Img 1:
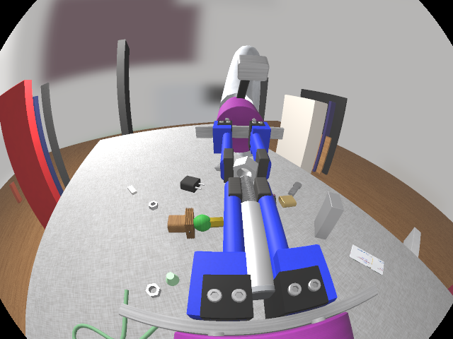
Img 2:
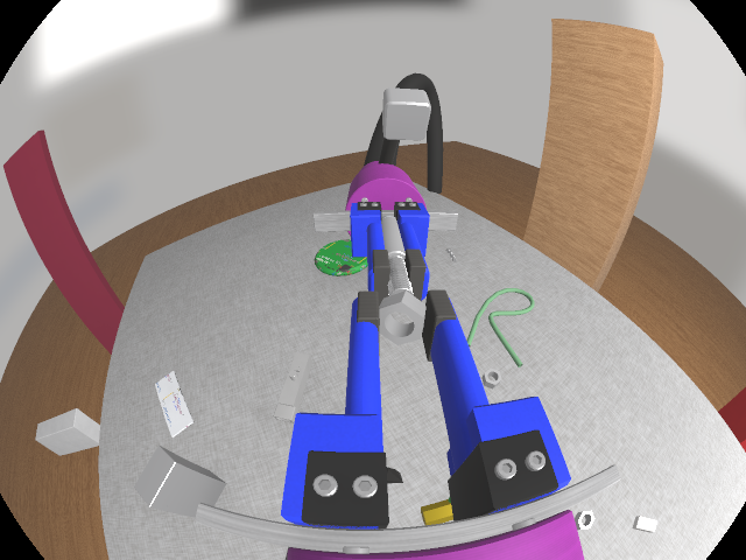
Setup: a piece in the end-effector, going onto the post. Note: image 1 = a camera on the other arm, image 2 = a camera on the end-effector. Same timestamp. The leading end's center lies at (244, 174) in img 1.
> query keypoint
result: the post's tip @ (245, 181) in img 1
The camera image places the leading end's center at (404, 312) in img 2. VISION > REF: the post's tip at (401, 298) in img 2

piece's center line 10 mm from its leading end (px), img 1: (247, 166)
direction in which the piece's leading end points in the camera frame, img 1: [-0.32, 0.66, -0.68]
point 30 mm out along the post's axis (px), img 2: (410, 346)
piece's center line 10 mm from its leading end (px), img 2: (399, 324)
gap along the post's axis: 9.8 mm
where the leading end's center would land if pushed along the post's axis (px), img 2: (401, 298)
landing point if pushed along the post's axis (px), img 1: (245, 181)

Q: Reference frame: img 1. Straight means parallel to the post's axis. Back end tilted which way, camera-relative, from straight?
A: Toward the camera.

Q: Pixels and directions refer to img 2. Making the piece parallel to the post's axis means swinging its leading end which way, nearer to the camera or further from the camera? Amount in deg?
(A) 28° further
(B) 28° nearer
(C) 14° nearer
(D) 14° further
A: C
